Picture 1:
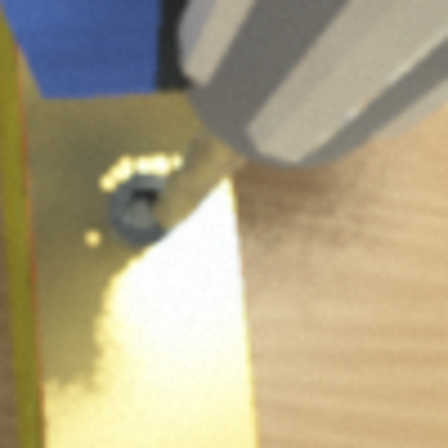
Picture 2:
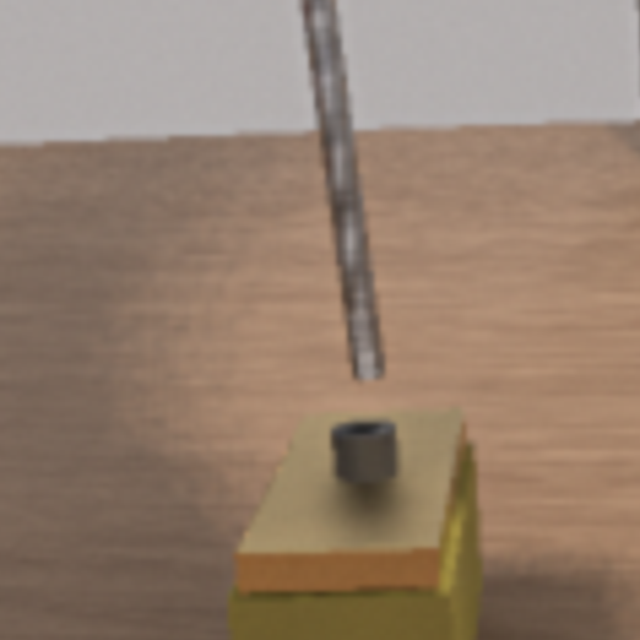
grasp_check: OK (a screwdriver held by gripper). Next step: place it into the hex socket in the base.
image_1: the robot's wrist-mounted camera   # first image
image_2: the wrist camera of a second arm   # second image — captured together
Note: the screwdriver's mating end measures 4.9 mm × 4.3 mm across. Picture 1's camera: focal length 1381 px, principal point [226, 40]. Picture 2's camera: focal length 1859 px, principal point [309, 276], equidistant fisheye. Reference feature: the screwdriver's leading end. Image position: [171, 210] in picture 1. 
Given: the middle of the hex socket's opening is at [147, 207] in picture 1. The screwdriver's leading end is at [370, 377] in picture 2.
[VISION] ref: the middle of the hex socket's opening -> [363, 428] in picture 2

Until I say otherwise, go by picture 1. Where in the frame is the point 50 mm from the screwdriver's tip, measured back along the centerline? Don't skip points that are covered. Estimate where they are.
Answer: [228, 136]
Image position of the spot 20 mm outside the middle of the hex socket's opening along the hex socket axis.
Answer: [172, 184]
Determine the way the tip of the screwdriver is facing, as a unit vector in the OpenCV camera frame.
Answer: [-0.14, 0.25, 0.96]
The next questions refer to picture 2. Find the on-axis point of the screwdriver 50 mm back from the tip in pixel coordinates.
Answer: [323, 36]
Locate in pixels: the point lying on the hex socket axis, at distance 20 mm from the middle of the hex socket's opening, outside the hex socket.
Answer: [353, 296]
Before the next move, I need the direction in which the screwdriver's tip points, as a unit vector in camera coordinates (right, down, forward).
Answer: [0.14, 0.97, 0.18]
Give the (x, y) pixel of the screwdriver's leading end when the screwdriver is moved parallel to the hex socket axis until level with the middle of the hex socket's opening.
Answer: [373, 430]
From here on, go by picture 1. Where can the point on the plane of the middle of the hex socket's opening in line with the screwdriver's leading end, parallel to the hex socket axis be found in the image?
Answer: [161, 218]
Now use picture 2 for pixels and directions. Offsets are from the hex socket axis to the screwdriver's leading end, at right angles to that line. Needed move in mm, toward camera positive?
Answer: -1.7 mm
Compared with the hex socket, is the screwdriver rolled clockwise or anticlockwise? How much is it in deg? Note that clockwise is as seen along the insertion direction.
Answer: 0°
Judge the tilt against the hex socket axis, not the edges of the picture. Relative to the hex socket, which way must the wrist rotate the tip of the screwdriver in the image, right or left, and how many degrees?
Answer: Left, 3 degrees
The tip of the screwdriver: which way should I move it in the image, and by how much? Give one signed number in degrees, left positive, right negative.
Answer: 3°
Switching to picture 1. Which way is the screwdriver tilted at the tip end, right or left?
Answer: Right
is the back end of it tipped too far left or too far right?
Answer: left
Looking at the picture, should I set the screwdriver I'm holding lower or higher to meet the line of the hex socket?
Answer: higher
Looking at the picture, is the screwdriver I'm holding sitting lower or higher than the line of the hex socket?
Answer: lower
